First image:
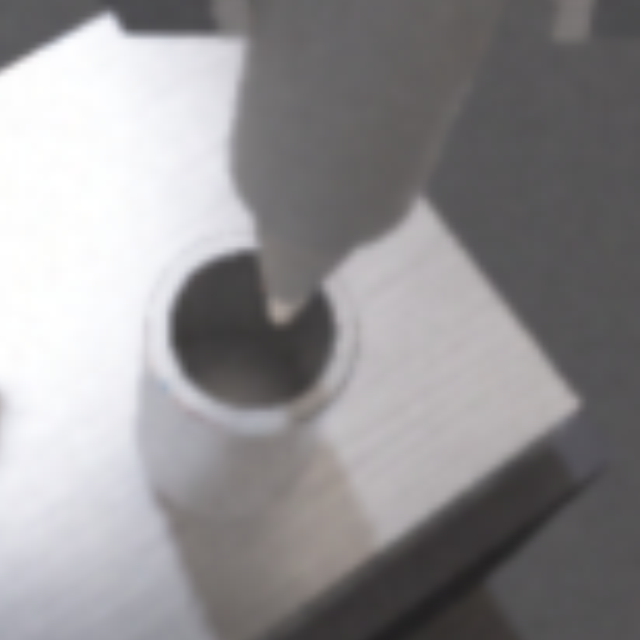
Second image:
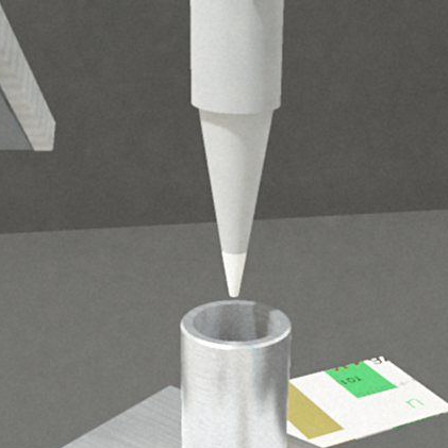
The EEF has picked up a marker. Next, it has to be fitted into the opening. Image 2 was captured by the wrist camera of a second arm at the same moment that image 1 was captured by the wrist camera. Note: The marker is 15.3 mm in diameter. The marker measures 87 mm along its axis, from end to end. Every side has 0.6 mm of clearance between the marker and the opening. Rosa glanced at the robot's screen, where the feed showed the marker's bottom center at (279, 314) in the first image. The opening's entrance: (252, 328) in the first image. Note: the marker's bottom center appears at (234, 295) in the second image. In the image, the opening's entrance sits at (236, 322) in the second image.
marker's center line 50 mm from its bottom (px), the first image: (351, 76)
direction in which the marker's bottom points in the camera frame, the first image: [-0.16, 0.30, 0.94]
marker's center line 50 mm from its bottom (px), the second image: (237, 20)
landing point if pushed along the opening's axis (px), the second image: (233, 317)
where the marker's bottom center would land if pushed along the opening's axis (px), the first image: (274, 330)
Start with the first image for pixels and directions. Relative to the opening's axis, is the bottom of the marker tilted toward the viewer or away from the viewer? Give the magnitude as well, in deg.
0.0°
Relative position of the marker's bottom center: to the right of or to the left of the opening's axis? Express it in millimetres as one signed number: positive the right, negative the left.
2.1
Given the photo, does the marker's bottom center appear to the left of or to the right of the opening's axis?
right
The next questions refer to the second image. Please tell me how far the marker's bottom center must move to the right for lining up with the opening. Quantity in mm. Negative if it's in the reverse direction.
0.5
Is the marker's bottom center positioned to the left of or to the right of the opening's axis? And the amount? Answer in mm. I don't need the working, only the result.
left, 0.5 mm
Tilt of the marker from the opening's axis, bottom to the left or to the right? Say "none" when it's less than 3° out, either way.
none
